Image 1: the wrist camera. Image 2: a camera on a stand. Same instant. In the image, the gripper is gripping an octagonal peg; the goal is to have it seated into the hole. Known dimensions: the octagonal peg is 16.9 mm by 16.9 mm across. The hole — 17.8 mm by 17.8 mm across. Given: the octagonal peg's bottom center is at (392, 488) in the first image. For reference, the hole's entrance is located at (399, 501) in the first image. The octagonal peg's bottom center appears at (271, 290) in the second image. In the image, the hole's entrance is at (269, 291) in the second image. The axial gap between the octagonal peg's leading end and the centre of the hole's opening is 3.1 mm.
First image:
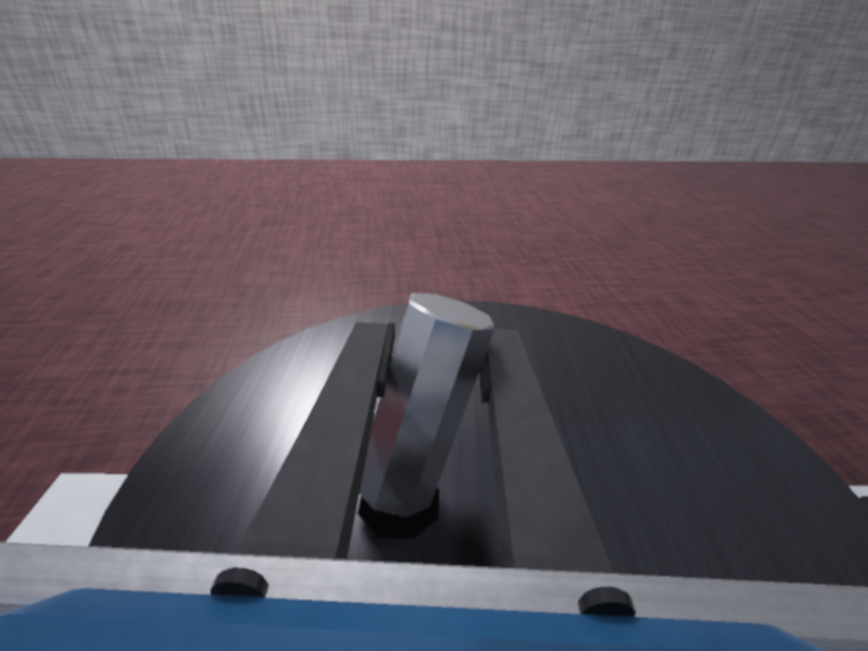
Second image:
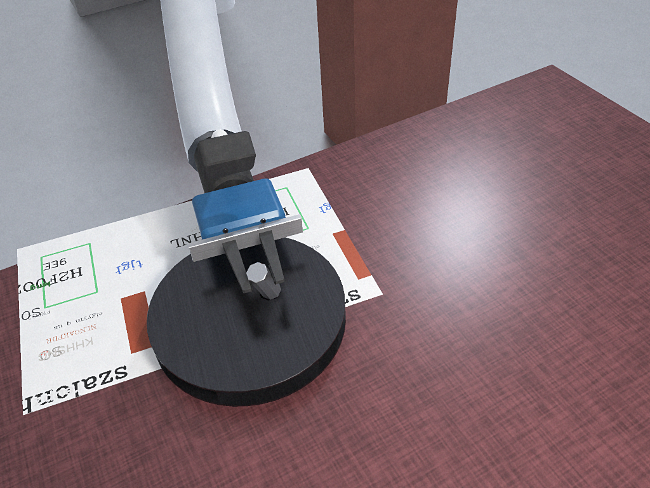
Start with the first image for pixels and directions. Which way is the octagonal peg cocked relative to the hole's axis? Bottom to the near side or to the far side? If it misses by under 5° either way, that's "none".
near side
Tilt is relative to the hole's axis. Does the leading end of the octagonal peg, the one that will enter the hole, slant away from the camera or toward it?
toward
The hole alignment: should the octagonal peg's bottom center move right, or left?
right
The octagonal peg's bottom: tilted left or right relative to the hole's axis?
left
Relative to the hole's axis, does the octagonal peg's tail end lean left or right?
right
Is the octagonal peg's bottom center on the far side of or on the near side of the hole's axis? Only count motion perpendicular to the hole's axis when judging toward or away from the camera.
far side
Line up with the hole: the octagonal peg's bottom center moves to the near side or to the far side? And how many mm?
1 mm to the near side
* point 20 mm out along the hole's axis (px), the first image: (399, 438)
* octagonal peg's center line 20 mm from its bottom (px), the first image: (418, 410)
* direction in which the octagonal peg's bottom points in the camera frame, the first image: [-0.30, 0.91, 0.29]
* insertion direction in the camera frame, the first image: [-0.04, 0.83, 0.55]
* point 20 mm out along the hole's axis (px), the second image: (267, 277)
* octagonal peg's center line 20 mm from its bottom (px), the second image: (264, 282)
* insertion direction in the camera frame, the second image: [0.05, 0.70, 0.72]
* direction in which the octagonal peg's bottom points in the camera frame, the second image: [0.20, 0.40, 0.89]
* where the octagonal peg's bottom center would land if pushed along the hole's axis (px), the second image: (271, 292)
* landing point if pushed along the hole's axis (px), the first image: (392, 497)
